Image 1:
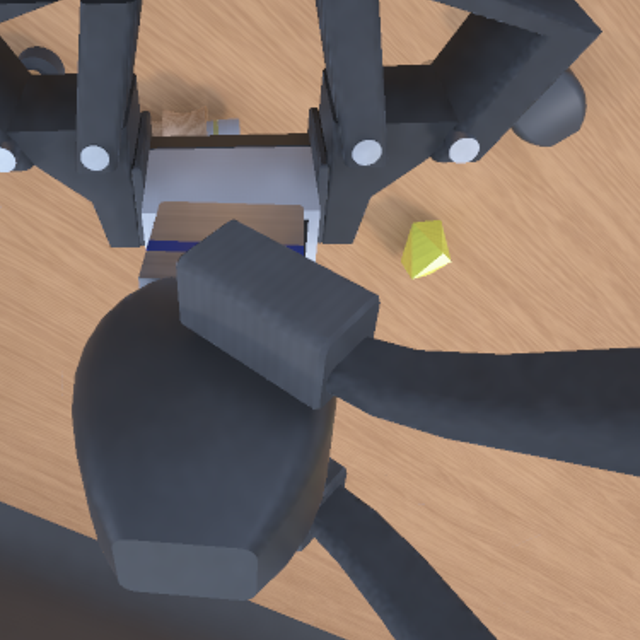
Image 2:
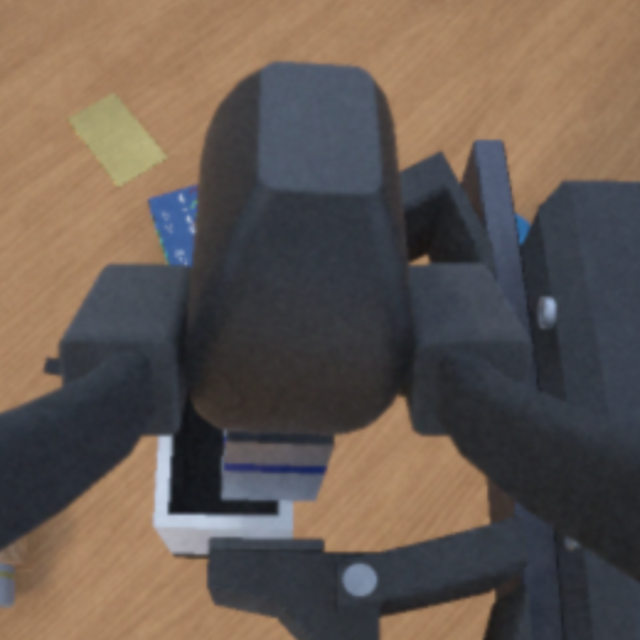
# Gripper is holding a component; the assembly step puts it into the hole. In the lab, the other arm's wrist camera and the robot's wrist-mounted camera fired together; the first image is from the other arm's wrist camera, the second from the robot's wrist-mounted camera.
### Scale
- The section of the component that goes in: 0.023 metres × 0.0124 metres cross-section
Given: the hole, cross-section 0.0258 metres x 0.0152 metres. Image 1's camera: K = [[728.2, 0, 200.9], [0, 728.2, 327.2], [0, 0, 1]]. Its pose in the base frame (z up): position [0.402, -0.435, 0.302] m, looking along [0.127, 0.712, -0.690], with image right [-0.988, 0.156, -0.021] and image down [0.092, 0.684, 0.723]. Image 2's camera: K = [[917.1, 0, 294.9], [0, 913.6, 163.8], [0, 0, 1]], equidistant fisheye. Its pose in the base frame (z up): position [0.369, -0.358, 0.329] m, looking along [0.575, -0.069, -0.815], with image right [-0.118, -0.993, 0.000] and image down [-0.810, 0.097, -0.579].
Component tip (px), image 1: (231, 233)
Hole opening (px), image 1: (230, 255)
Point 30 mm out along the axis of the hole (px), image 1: (232, 391)
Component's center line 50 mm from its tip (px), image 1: (198, 478)
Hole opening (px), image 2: (225, 427)
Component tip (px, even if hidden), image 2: (269, 425)
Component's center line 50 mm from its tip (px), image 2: (305, 208)
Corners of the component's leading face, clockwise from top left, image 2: (229, 355), (310, 358), (312, 500), (224, 497)
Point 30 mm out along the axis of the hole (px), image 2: (207, 341)
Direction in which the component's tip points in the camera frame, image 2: [-0.09, 0.64, 0.76]
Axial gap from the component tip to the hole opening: 1.6 mm
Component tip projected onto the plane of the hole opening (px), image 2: (269, 429)
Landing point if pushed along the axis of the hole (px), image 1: (231, 227)

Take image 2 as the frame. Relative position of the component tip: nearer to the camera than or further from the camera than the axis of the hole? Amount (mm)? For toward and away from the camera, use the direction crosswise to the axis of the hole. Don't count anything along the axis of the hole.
Nearer, 1.1 mm

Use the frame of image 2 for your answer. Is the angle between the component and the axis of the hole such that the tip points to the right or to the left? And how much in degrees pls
Left, 6°

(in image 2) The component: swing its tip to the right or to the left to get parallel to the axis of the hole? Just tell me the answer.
Right

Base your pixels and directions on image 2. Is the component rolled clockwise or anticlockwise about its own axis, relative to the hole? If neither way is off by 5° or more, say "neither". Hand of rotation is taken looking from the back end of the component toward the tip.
neither

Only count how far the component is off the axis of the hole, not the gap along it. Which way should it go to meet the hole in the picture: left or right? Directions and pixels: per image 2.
Left

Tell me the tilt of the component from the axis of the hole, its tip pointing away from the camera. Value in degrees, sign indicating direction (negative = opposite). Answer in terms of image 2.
-4

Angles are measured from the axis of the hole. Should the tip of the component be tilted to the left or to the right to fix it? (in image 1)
The tip should be tilted to the left.

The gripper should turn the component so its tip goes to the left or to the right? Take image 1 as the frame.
So the tip goes to the left.
